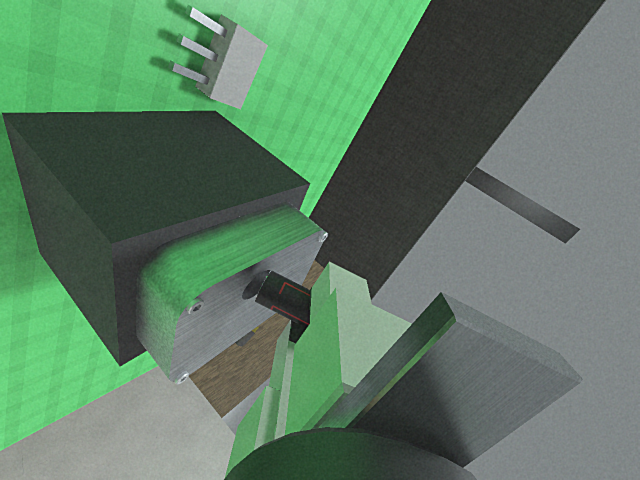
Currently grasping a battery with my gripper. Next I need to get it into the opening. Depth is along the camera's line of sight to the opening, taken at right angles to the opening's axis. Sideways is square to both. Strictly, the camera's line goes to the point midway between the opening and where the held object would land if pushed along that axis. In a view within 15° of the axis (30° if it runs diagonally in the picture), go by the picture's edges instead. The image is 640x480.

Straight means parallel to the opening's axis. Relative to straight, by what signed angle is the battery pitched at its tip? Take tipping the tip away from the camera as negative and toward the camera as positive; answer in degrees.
+17°
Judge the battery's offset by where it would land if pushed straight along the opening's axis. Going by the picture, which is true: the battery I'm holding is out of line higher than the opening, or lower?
higher
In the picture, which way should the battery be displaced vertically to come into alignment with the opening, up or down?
Down
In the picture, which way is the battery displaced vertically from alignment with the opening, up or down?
Up
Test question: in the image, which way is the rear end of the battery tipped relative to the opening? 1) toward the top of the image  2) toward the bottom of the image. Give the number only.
1
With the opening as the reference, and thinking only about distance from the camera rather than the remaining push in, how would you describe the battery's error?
Closer to the camera than the target
